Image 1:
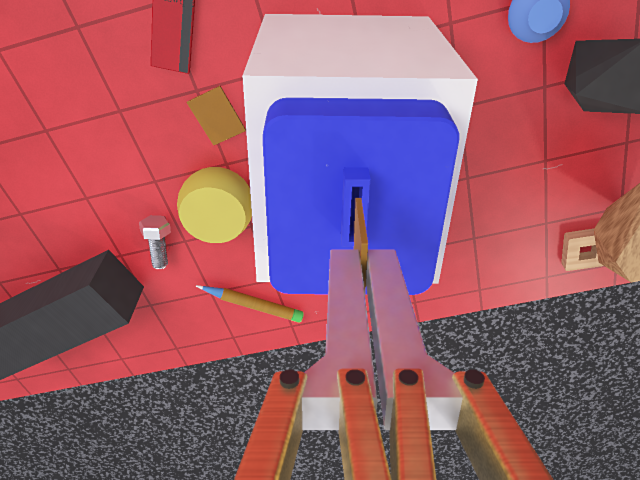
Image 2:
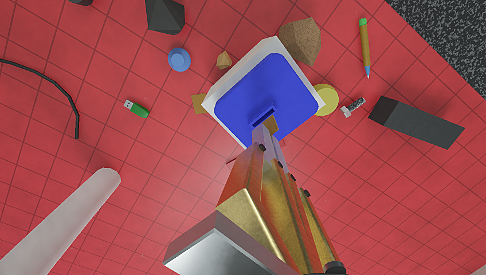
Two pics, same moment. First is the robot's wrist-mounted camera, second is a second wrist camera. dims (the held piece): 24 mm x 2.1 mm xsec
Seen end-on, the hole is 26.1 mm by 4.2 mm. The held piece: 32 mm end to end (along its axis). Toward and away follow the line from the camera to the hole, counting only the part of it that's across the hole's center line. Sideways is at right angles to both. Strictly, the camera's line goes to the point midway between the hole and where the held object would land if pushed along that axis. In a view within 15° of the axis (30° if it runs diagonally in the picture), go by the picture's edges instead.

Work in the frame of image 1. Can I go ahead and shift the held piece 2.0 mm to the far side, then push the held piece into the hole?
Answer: Not yet. Swing the held piece's back end 3.6° to the far side, pivoting on its leading end. Then make that move, and slide it straight in.
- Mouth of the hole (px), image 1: (355, 215)
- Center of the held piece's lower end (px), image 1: (357, 225)
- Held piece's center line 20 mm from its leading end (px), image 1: (360, 255)
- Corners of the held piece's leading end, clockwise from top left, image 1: (355, 197), (361, 197), (358, 252), (353, 252)
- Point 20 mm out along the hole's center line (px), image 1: (358, 244)
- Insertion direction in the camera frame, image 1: [-0.01, -0.58, 0.82]
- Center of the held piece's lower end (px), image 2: (263, 123)
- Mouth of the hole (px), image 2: (263, 118)
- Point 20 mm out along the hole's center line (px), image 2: (266, 125)
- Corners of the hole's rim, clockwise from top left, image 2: (251, 124), (272, 108), (274, 111), (254, 127)
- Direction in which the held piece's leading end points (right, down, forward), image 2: [0.00, -0.44, 0.90]
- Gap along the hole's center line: 10.7 mm
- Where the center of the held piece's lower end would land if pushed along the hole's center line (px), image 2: (261, 119)
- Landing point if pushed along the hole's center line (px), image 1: (355, 211)

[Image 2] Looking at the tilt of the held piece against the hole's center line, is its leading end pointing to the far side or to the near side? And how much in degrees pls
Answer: 1.5° to the near side
